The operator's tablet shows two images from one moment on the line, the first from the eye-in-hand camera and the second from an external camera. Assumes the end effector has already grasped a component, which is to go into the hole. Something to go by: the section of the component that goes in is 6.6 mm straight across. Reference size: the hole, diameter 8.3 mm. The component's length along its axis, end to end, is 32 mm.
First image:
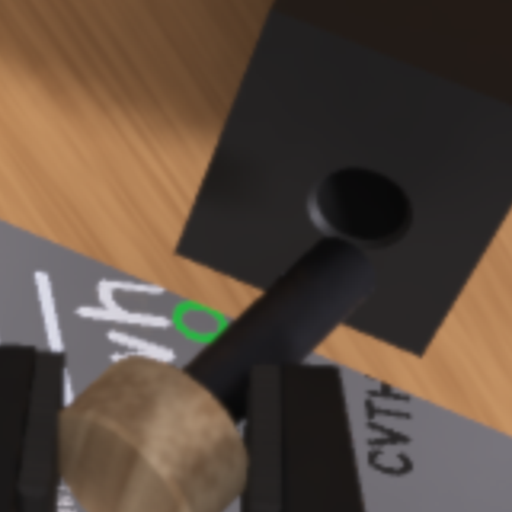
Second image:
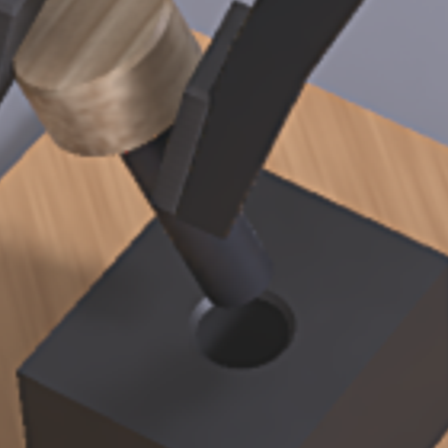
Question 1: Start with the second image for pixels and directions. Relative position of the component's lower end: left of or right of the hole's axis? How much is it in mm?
right, 0.1 mm
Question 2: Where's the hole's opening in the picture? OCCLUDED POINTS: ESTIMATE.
(241, 327)
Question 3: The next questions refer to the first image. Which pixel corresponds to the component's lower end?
(344, 267)
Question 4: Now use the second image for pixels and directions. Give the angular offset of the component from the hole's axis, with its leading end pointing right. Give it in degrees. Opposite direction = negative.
20
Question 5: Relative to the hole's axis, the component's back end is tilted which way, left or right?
left
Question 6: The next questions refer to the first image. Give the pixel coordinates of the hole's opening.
(359, 209)
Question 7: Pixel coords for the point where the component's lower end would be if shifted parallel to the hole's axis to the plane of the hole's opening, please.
(362, 215)
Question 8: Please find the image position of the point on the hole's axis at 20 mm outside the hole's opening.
(306, 358)
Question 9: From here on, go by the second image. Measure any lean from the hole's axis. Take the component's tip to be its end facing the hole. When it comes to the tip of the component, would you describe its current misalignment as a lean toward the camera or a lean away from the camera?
Toward
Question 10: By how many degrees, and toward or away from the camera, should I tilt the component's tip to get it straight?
6 degrees, away from the camera.
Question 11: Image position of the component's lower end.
(239, 279)
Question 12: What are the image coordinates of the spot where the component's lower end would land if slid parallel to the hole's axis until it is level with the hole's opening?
(243, 334)
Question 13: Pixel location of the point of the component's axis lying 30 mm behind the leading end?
(95, 41)
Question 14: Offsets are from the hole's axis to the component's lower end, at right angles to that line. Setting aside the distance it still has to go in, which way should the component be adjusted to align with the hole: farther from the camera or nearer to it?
Farther
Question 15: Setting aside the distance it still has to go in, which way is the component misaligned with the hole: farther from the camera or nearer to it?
Nearer
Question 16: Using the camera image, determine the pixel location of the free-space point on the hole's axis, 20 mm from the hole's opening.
(230, 176)
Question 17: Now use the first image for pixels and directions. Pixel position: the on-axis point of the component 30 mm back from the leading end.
(128, 474)
